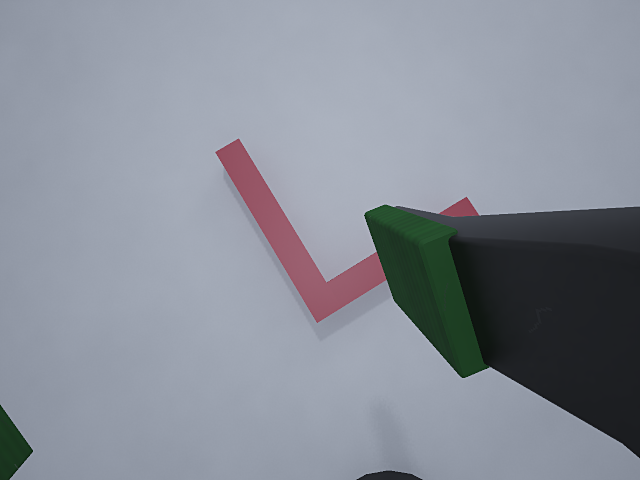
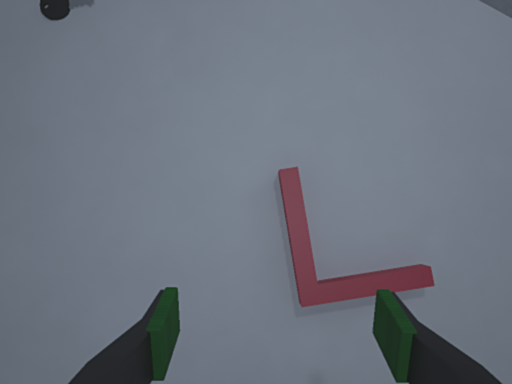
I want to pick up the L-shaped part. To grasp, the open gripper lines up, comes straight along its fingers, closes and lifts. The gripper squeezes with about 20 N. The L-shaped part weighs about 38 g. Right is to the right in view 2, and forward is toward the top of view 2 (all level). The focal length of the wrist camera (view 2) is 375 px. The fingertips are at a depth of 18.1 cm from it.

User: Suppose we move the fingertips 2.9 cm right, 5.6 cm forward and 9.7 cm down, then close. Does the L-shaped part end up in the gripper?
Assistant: Yes.
